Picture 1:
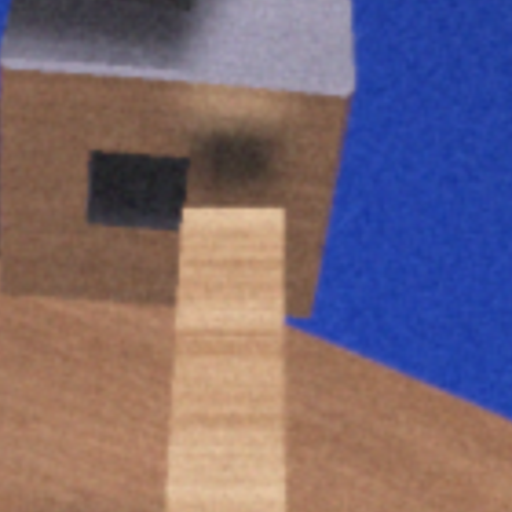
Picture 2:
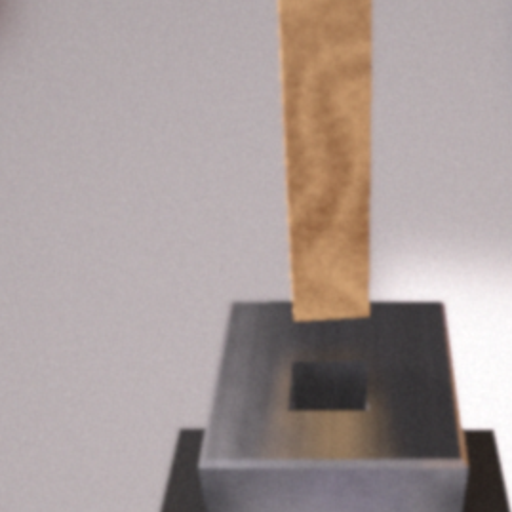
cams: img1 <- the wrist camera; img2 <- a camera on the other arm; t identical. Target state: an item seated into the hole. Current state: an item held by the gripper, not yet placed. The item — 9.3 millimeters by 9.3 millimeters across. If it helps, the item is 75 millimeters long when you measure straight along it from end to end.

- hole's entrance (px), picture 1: [136, 191]
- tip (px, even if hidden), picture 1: [233, 241]
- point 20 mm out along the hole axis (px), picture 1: [123, 335]
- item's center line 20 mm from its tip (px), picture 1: [229, 394]
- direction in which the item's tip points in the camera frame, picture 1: [0.01, -0.83, 0.55]
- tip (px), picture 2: [328, 299]
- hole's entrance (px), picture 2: [328, 385]
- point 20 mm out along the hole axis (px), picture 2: [325, 247]
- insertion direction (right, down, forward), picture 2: [0.00, 0.72, 0.70]
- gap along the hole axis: 0.0063 m
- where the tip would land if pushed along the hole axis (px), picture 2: [329, 338]
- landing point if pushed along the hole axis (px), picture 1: [234, 199]

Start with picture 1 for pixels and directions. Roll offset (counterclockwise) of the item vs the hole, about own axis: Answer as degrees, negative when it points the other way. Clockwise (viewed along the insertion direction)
6

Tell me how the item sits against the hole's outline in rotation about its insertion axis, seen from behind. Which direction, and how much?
Counterclockwise, 6 degrees

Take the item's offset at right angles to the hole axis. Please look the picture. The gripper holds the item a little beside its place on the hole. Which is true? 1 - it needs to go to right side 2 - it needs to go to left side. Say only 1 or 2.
2

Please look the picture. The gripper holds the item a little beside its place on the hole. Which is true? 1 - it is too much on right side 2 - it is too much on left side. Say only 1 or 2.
1

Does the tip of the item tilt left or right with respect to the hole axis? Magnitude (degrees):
0 deg

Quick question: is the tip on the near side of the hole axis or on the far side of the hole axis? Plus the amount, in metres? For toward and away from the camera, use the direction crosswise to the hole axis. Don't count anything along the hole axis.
0.0002 m to the far side

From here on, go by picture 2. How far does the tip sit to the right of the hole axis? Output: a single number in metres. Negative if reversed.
0.0003
